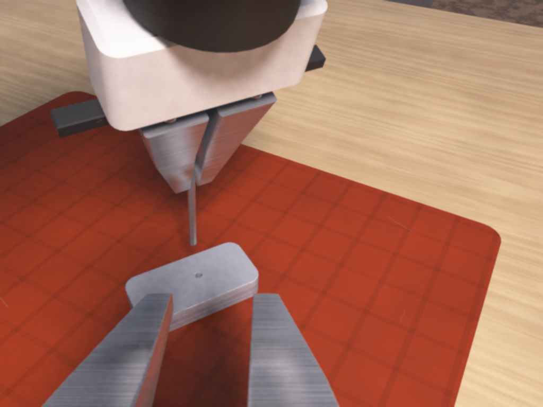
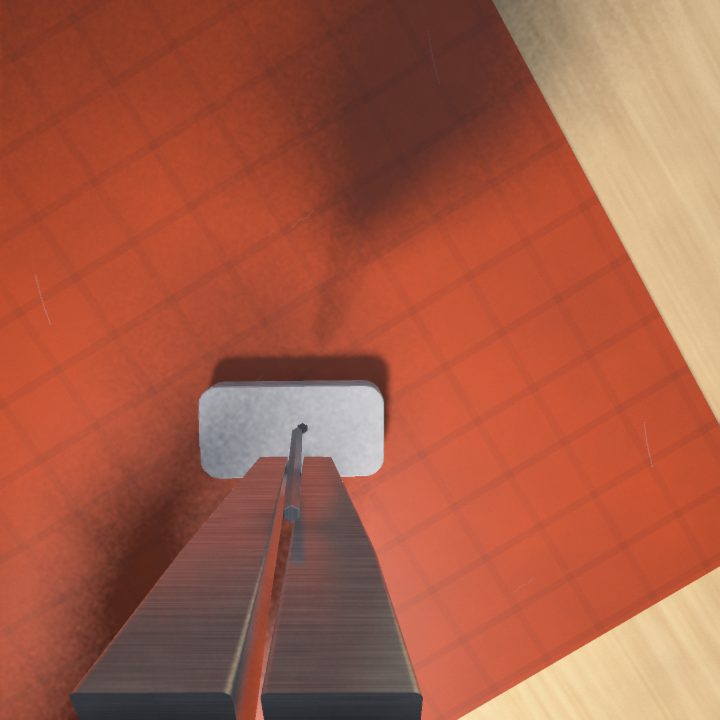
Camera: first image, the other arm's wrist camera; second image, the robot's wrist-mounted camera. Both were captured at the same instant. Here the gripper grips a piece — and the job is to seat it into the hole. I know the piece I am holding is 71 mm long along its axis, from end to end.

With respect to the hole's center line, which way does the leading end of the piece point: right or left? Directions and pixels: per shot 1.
left
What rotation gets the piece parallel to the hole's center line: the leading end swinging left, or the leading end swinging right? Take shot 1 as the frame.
right
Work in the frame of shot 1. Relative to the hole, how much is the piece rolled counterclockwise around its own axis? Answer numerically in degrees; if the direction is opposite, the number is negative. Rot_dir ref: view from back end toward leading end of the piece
0
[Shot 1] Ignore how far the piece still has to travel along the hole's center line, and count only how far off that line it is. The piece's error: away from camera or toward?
Away from the camera.
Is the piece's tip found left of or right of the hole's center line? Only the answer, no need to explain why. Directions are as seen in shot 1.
left
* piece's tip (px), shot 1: x=192, y=243
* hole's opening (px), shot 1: x=198, y=274
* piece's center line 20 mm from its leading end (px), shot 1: x=192, y=215
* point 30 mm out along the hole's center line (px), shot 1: x=194, y=235
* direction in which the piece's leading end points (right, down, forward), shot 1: [-0.08, 0.79, 0.61]
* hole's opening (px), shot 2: x=302, y=428
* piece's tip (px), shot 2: x=297, y=432
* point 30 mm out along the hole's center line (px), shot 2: x=295, y=450
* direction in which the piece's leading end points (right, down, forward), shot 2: [-0.10, -0.10, 0.99]
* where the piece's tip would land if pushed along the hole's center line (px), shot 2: x=301, y=419
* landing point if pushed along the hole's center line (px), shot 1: x=195, y=270
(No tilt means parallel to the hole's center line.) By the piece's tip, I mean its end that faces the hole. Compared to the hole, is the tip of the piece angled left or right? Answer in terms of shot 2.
Left.
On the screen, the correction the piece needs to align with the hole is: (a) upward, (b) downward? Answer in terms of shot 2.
(b) downward
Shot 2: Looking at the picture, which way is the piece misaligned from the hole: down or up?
Up
